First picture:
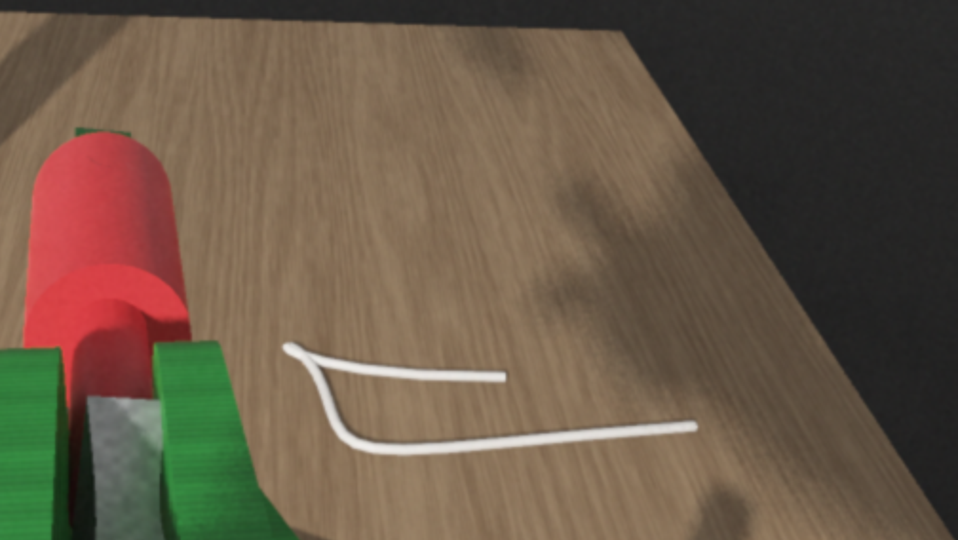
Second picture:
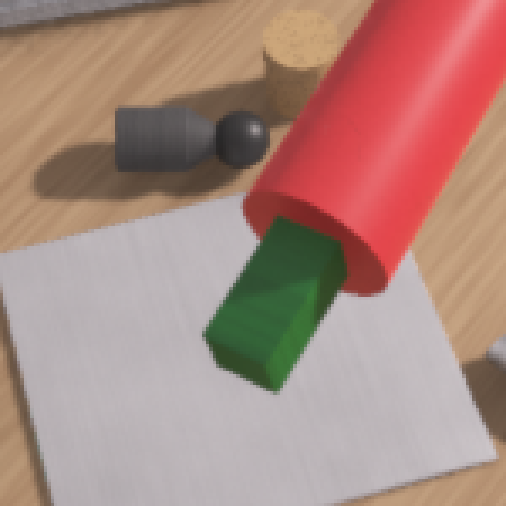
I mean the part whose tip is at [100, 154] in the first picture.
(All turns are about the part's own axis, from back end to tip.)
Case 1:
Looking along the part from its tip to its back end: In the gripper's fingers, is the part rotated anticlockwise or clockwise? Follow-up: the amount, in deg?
anticlockwise, 8°
